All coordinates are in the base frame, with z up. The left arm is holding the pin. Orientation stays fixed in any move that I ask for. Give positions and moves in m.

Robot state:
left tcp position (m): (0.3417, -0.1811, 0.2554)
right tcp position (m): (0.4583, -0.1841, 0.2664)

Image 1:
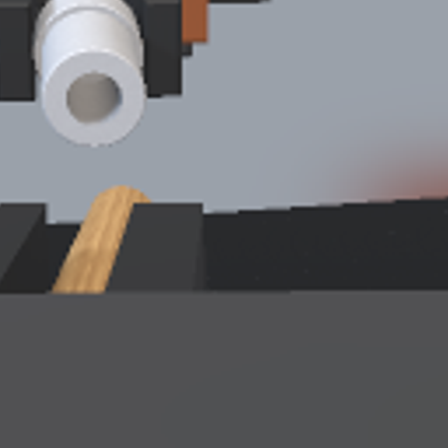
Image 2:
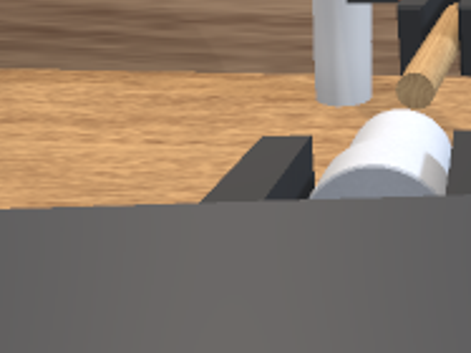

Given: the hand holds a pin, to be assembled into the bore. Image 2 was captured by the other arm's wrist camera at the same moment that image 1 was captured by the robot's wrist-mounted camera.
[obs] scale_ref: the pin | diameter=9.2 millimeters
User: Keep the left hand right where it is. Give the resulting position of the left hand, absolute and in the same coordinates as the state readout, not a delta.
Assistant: (0.3417, -0.1811, 0.2554)
